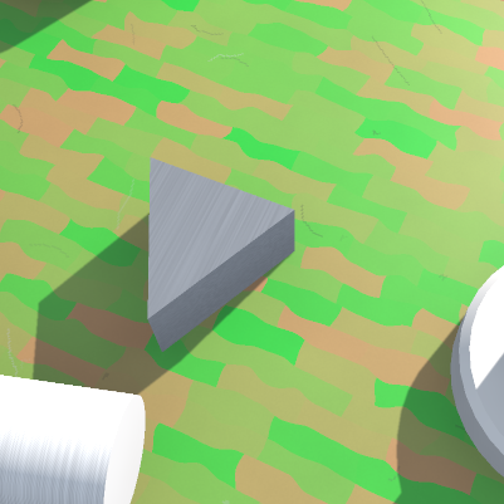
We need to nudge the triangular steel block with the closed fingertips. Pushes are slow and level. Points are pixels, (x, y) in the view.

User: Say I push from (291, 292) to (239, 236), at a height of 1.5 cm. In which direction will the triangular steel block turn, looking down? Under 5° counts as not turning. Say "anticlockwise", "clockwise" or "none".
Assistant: anticlockwise
